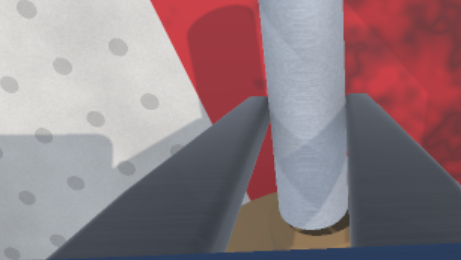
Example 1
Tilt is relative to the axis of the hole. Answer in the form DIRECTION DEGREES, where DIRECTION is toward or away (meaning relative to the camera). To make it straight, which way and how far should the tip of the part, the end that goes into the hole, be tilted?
toward 5
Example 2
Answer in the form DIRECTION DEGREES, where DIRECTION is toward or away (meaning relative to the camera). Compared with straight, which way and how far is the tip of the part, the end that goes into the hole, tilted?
away 5
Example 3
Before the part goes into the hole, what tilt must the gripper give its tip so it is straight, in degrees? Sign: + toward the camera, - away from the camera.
+5°
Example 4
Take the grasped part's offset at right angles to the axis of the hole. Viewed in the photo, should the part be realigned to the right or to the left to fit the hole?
Right
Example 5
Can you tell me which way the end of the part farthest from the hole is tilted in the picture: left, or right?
Right
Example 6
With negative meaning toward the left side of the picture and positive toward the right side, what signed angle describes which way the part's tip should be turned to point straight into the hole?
+3°
